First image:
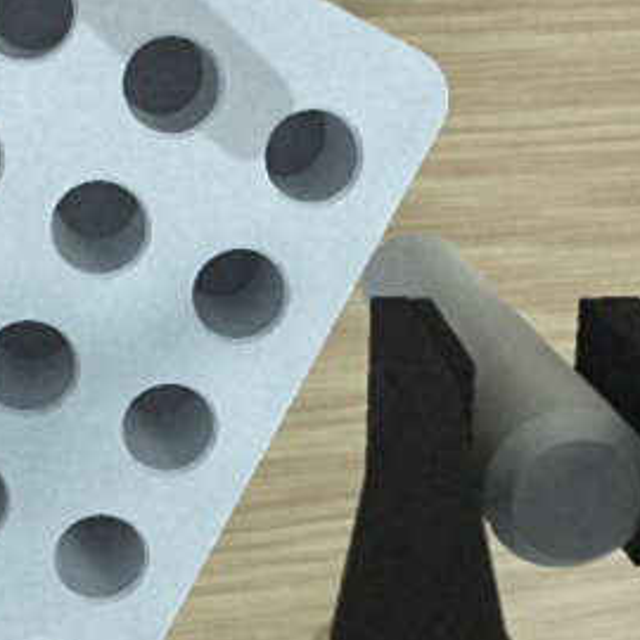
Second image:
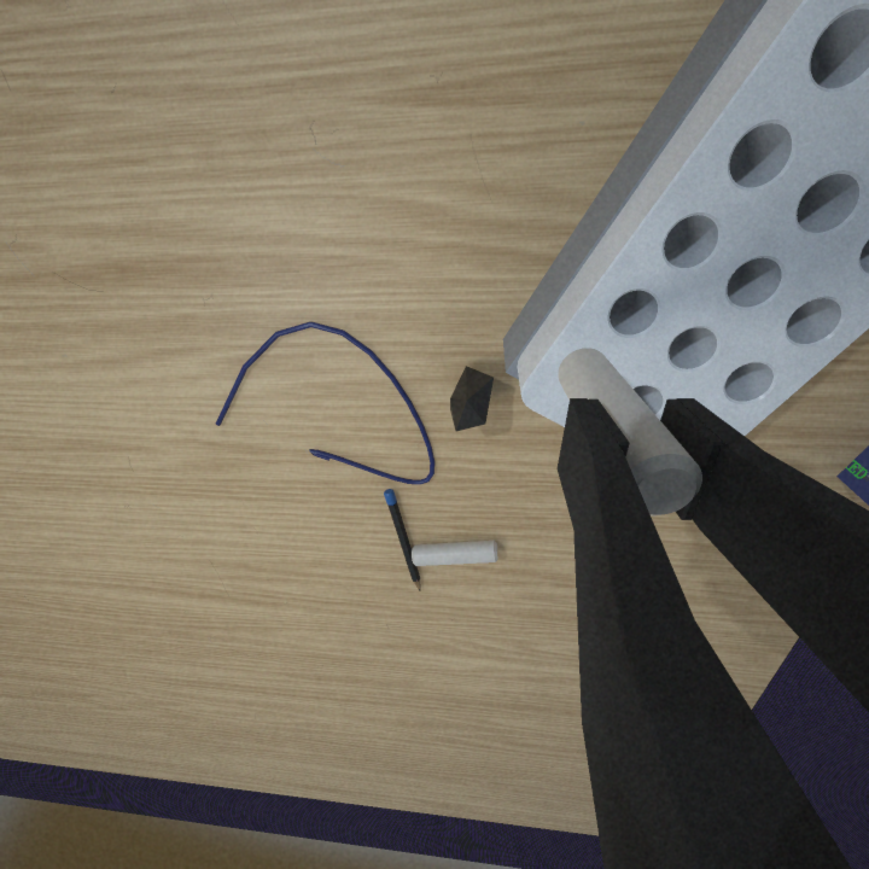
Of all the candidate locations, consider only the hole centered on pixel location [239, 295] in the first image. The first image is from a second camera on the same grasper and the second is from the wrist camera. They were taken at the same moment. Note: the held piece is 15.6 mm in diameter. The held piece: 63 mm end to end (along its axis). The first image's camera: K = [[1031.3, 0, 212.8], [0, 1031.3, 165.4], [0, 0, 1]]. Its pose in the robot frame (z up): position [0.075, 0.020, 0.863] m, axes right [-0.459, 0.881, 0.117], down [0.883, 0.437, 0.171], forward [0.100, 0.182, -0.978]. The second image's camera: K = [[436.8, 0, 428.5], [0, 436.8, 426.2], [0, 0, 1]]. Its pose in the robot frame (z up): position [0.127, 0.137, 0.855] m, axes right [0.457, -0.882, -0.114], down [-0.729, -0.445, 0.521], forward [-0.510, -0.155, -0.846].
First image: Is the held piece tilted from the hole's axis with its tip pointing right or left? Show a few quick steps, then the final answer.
Tip at [411, 279]
50 mm back along its center line: [527, 434]
If it were straight, that would be at [564, 420]
The difference has a component of 35.9 px left
At about 9.63 px/mm, that's 35.9 / 9.63 = 3.7 mm
Its back end leans asin(3.7 / 50) = 4° that way, so its tip points right
So: right

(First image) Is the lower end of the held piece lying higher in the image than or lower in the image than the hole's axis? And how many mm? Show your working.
Tip at [411, 279], hole at [239, 295]
Gap along the axis ≈ 27.8 mm
Pushed straight in, it lands at [362, 235]
Its miss has a component of 56.4 px toward the top of the picture
Scale that way ≈ 5.61 px/mm
Offset = 56.4 / 5.61 = 10.1 mm
So: 10.1 mm higher

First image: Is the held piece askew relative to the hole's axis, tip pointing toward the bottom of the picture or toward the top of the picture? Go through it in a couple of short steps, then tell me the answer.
Tip at [411, 279]
50 mm back along its center line: [527, 434]
If it were straight, that would be at [564, 420]
The difference has a component of 12.9 px toward the bottom of the picture
At about 9.49 px/mm, that's 12.9 / 9.49 = 1.4 mm
Its back end leans asin(1.4 / 50) = 2° that way, so its tip points toward the top of the picture
So: up

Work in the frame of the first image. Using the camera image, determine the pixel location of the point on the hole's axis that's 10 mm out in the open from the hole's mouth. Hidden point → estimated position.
[247, 313]

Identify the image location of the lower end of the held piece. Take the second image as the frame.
[581, 369]

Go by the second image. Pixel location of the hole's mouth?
[634, 314]

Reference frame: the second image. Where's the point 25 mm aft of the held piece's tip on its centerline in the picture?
[605, 404]

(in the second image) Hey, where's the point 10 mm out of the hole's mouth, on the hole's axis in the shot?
[642, 322]

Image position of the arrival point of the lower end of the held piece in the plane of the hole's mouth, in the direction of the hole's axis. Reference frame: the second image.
[567, 338]

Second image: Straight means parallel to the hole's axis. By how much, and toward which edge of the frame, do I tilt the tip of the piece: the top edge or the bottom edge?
2° toward the top edge
